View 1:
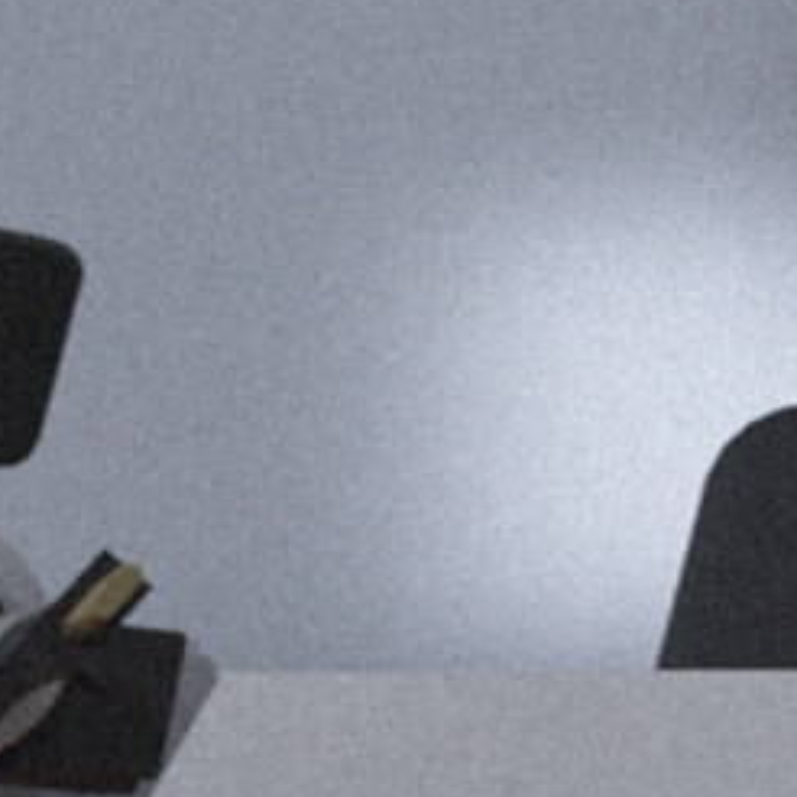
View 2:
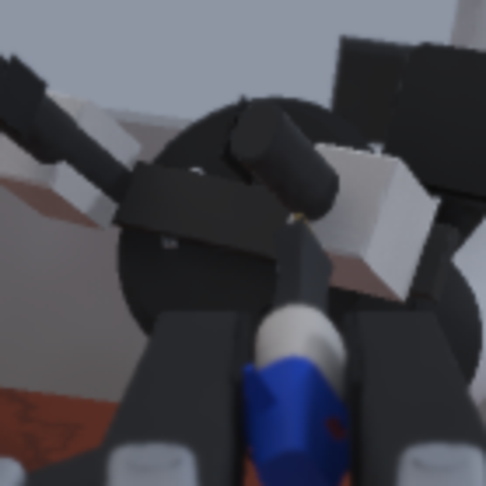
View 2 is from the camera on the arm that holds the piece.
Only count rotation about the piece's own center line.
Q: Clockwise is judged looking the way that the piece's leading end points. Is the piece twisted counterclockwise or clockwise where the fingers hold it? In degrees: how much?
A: 32 degrees counterclockwise
